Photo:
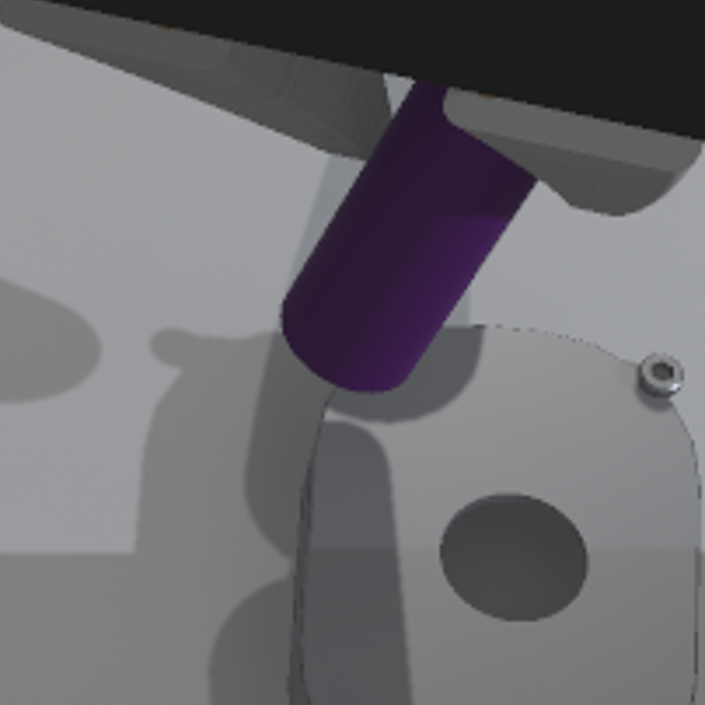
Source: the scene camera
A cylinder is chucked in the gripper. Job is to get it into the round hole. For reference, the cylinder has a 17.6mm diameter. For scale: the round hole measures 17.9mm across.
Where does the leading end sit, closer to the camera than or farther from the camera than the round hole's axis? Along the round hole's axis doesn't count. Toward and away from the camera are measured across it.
Farther
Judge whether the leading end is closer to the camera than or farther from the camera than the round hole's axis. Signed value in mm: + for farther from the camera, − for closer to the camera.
16.0
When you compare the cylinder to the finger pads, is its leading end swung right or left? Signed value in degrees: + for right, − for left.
-25
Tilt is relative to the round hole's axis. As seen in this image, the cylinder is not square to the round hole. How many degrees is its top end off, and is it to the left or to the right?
13 degrees, to the right
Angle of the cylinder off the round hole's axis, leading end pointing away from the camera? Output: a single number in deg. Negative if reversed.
-11
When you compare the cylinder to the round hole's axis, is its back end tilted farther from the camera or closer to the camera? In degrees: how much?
11° farther
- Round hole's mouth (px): [514, 557]
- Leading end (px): [348, 334]
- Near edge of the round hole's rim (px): [496, 618]
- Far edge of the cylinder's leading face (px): [361, 284]
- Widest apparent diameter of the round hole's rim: 150 px
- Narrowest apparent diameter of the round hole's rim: 126 px
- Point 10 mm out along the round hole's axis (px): [530, 512]
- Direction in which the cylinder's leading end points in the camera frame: [-0.30, 0.47, 0.83]
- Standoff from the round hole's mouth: 11.3 mm
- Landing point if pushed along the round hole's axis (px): [334, 388]
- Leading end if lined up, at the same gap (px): [532, 506]
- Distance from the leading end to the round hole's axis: 31.2 mm
